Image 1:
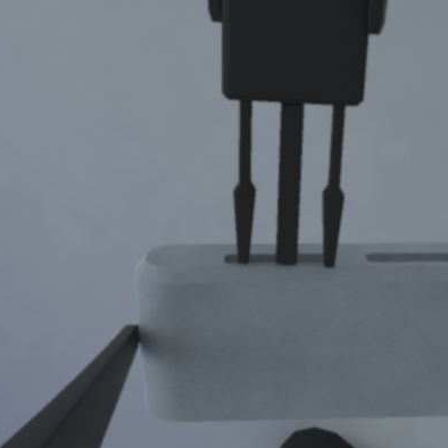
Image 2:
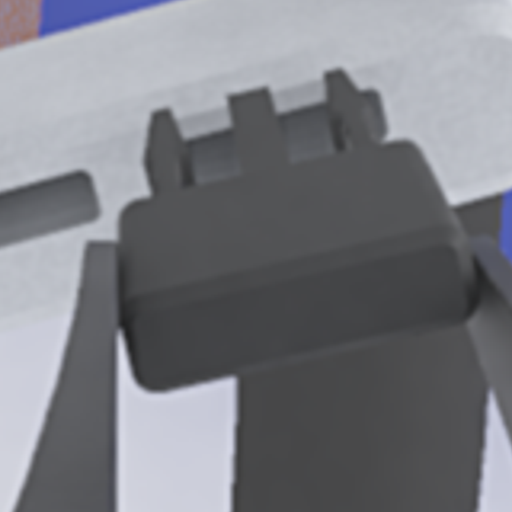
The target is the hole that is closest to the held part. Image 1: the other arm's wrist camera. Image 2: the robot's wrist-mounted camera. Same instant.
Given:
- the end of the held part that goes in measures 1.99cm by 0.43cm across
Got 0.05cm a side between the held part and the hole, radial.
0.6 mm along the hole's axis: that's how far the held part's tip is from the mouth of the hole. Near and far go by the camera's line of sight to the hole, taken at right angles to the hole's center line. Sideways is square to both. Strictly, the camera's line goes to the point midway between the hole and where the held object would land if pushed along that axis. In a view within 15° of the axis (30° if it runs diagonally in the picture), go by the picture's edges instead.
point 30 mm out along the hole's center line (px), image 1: (278, 97)
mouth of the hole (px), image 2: (274, 143)

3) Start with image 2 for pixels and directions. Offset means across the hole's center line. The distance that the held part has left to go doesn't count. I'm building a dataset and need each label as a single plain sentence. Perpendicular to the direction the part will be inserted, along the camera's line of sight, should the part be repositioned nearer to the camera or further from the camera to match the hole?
It should be repositioned further from the camera.
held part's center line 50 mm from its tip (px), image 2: (297, 299)
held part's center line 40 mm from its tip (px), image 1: (295, 36)

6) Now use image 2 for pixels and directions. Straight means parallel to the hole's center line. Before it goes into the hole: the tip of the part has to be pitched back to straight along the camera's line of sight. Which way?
Toward the lens

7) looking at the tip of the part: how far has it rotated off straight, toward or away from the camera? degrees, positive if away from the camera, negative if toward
+3°
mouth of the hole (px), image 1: (279, 258)
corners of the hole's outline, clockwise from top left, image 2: (156, 147), (378, 85), (391, 138), (171, 200)
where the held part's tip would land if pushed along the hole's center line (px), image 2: (251, 109)
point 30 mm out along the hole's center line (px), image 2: (321, 260)
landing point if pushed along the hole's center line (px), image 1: (286, 264)
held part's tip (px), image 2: (252, 111)

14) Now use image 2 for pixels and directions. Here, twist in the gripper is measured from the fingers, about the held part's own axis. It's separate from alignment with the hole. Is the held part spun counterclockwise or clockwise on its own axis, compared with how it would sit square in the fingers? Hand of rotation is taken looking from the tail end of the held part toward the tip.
counterclockwise

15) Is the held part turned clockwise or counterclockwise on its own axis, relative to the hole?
clockwise
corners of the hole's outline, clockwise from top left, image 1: (225, 254), (332, 253), (334, 262), (223, 263)
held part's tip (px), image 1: (286, 261)

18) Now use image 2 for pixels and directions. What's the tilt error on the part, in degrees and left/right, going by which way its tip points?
2° right

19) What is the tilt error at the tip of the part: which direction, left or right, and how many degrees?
Right, 2°

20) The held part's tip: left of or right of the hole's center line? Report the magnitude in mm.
left, 0.9 mm

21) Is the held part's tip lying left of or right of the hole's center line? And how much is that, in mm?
left, 0.9 mm

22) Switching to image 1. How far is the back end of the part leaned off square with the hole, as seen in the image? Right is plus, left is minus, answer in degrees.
2°

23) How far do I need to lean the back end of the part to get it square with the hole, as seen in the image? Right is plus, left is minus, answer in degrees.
-2°

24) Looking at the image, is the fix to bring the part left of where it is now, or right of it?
The fix is to bring it left.

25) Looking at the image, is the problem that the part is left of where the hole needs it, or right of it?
It's right of it.
